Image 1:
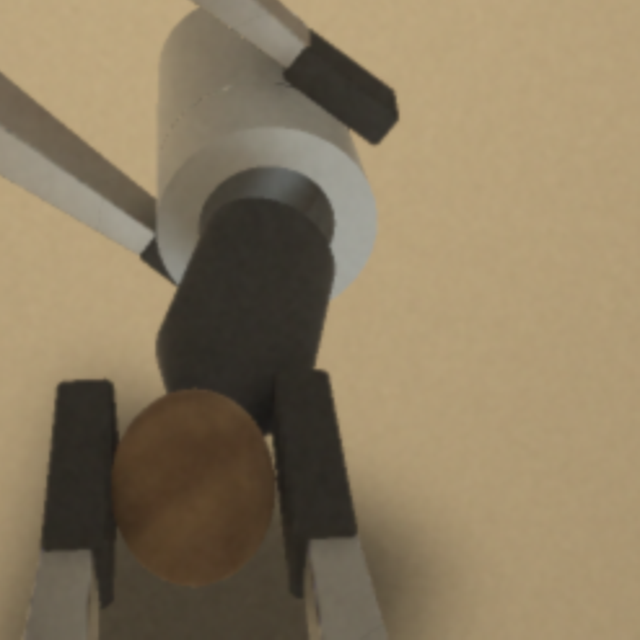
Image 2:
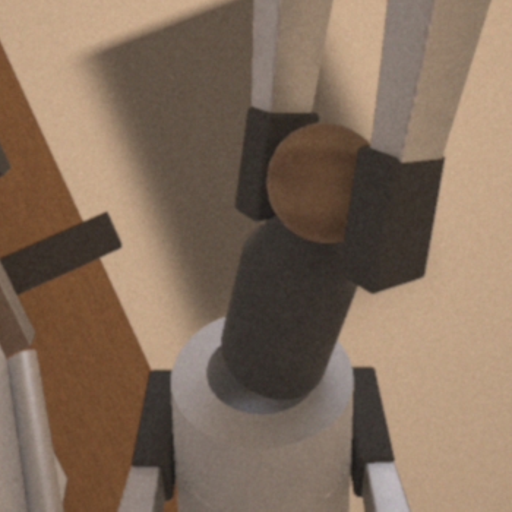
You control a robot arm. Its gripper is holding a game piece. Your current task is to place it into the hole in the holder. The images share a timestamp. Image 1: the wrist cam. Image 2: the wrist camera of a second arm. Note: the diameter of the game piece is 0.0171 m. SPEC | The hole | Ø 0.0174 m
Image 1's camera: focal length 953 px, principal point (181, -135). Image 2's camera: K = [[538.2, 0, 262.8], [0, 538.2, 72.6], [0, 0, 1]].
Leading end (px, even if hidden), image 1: (267, 255)
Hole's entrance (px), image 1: (266, 226)
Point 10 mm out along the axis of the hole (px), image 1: (275, 279)
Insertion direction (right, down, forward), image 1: [-0.02, -0.25, 0.97]
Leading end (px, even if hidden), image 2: (273, 348)
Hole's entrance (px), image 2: (262, 368)
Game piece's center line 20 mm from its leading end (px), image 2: (302, 254)
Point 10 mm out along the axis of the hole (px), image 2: (261, 311)
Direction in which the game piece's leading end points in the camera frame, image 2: [-0.20, 0.88, 0.43]
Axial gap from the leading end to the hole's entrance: 0.003 m
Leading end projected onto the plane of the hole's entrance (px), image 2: (273, 362)
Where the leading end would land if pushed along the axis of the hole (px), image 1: (265, 241)
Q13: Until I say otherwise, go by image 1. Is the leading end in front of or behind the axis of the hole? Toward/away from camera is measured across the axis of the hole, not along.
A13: Behind
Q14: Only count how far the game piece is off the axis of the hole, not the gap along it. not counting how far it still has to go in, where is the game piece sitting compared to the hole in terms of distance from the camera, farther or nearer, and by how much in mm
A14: farther, 2 mm
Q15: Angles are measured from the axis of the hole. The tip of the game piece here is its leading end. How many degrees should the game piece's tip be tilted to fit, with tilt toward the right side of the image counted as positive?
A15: -18°
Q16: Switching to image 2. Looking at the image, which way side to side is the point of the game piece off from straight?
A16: Left
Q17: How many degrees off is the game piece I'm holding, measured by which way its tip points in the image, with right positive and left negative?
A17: -12°
